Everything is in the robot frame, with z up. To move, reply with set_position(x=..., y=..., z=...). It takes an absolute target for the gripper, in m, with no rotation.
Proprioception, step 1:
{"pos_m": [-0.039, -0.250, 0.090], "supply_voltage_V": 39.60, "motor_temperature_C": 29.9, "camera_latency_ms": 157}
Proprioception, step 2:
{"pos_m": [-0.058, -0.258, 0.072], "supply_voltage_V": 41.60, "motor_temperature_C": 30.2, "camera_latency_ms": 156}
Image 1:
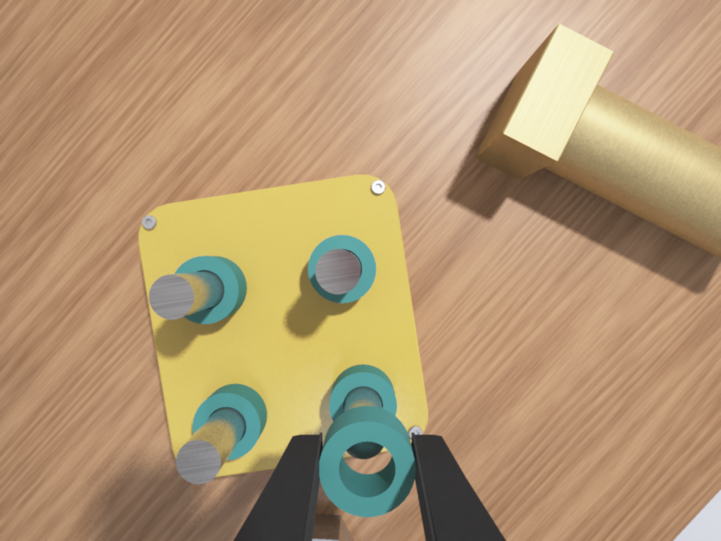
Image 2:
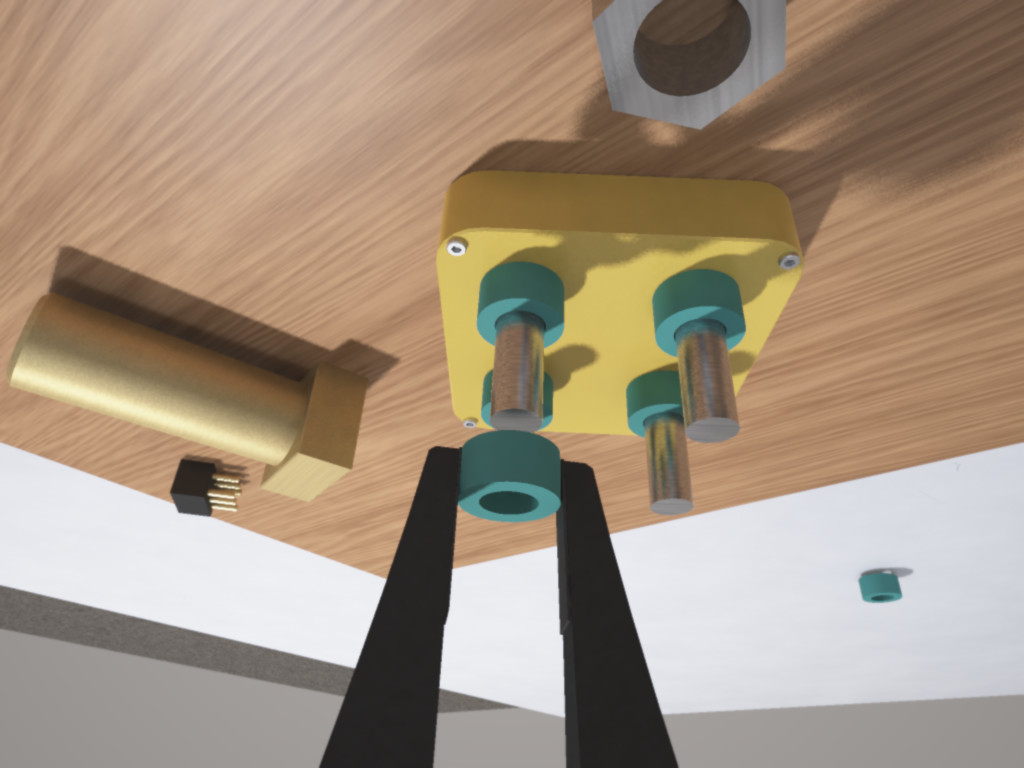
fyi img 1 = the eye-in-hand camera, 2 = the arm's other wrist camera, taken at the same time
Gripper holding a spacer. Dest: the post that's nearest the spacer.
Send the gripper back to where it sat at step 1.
set_position(x=-0.039, y=-0.250, z=0.090)

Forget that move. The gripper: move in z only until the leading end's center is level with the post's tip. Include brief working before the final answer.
Now at [-0.058, -0.258, 0.072]
Move by [0.000, 0.000, -0.008]
x: -0.058 + 0.000 = -0.058
y: -0.258 + 0.000 = -0.258
z: 0.072 - 0.008 = 0.064
So: set_position(x=-0.058, y=-0.258, z=0.064)
